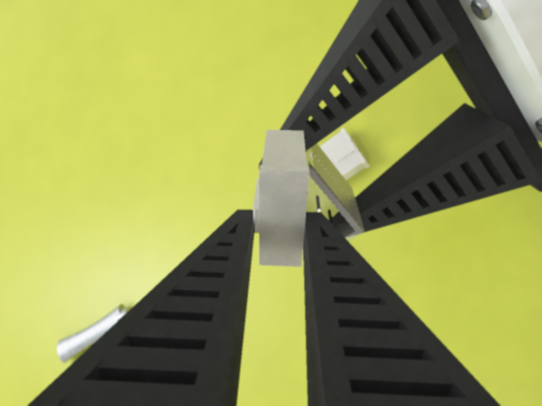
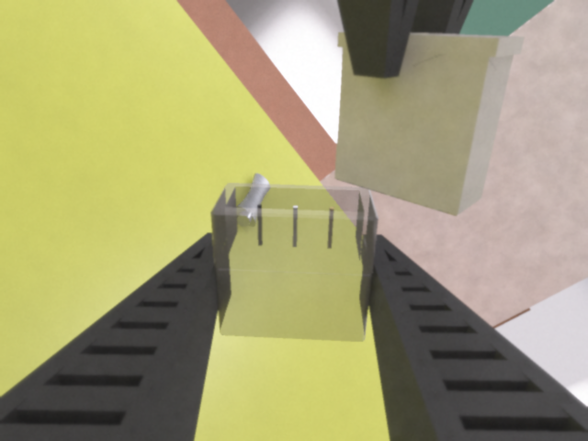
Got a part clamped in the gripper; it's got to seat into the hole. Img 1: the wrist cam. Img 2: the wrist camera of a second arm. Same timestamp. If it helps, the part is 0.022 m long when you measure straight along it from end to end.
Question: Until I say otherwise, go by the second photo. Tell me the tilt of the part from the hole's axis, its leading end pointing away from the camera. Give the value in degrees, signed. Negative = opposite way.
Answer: 0.0
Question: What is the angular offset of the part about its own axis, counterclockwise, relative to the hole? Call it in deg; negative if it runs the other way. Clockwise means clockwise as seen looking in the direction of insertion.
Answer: -39.7
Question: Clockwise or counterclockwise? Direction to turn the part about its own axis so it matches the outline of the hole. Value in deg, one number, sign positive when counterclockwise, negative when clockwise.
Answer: 39.7
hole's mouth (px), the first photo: (319, 213)
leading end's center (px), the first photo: (283, 170)
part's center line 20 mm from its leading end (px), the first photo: (282, 215)
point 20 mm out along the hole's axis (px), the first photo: (325, 261)
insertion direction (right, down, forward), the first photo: [0.04, -0.52, 0.85]
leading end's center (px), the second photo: (403, 189)
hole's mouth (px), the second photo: (295, 198)
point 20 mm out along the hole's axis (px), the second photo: (297, 69)
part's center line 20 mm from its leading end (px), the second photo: (422, 53)
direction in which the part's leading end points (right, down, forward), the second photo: [-0.01, 0.90, 0.43]
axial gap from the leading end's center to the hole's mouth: 2.5 mm
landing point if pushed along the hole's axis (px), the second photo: (401, 204)
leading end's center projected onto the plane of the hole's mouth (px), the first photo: (283, 165)
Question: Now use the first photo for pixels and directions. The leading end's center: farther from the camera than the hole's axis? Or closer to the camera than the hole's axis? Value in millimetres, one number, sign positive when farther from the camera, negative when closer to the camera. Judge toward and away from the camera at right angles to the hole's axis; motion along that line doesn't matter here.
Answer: -14.8
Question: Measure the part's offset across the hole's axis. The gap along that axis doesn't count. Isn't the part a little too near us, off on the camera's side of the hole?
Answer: Yes
